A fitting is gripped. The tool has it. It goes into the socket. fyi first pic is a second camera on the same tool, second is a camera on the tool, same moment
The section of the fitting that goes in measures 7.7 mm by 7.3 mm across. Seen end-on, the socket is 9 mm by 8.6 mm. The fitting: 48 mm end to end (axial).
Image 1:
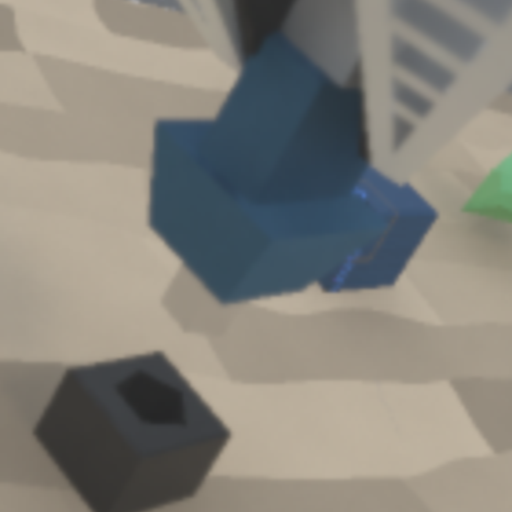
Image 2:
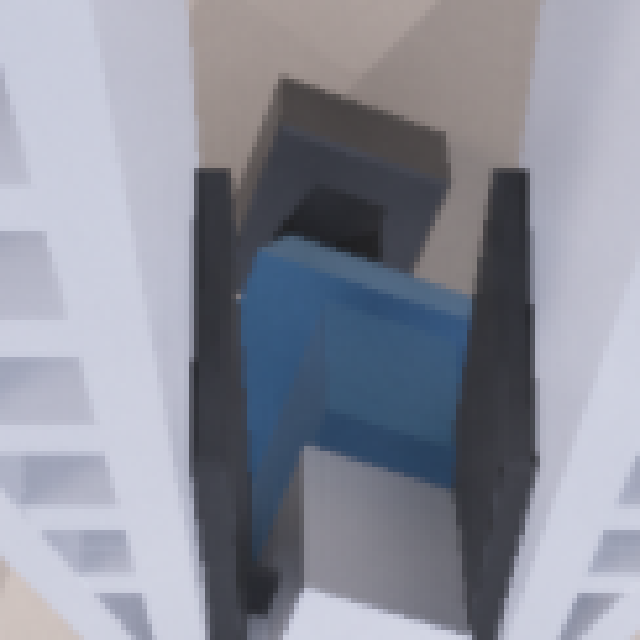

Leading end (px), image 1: [193, 314]
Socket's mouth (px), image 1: [153, 399]
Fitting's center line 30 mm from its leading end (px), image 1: [327, 86]
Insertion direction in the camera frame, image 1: [-0.47, 0.81, 0.35]
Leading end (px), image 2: [343, 295]
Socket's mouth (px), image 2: [333, 238]
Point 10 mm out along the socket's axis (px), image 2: [334, 297]
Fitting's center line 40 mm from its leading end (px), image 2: [352, 604]
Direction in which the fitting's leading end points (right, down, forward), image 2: [0.00, -0.58, 0.81]
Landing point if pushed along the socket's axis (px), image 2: [340, 222]
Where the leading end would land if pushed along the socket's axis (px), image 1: [143, 400]

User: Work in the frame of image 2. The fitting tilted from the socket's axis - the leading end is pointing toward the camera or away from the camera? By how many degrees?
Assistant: 0°

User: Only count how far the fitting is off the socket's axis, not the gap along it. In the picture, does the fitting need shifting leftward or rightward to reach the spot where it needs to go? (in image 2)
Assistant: It needs shifting leftward.

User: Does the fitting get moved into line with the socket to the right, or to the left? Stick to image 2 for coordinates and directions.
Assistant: left

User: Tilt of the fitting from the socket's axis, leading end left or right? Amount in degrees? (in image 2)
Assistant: 0°

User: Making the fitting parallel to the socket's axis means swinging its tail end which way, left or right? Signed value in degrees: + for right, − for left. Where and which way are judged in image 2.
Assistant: 0

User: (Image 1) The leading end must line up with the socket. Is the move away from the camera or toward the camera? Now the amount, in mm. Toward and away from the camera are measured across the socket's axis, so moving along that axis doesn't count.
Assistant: Away, 1 mm
